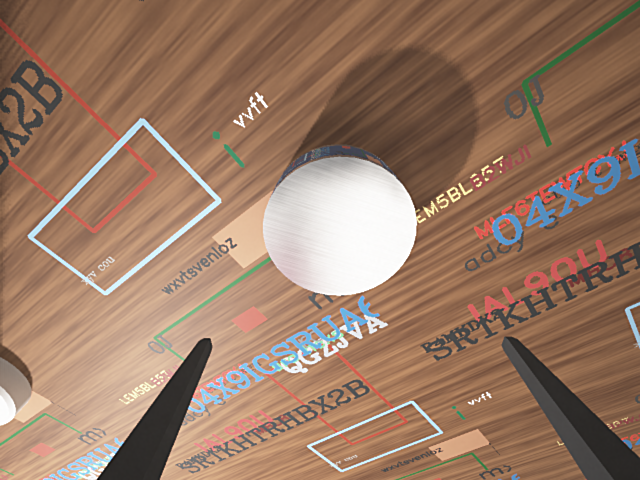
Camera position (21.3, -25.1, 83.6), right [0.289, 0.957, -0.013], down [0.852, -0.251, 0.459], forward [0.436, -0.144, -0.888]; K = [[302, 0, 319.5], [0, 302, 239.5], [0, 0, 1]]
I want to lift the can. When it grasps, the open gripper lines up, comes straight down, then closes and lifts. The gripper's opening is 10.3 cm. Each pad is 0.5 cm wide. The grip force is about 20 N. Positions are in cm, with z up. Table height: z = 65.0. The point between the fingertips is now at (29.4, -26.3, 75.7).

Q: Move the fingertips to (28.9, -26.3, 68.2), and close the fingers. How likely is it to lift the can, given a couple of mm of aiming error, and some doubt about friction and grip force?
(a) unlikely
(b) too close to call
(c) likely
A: c

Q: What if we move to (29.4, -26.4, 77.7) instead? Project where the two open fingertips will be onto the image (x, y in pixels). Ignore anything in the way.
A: (186, 391) and (532, 390)

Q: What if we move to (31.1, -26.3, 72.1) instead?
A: (251, 310) and (464, 309)

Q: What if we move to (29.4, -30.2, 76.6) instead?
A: (103, 382) and (396, 381)

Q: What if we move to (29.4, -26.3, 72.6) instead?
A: (235, 288) and (465, 286)
